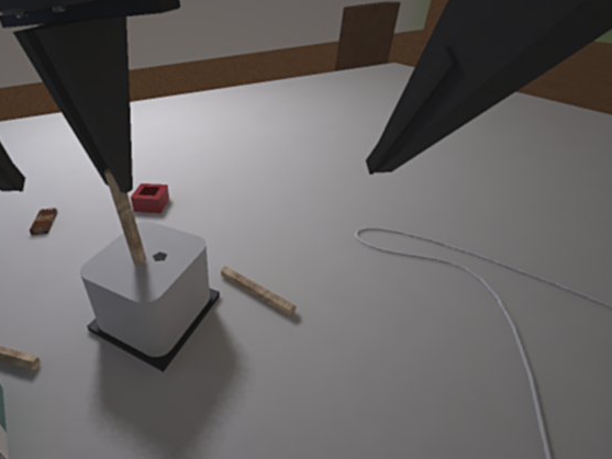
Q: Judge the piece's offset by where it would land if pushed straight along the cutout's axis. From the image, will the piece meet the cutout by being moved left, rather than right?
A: No
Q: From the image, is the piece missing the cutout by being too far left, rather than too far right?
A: Yes
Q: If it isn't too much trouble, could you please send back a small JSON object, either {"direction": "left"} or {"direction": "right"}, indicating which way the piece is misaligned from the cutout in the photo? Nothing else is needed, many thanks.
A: {"direction": "left"}
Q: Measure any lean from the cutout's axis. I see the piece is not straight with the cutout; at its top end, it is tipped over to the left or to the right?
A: It is tipped to the left.
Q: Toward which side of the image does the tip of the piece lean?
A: Right
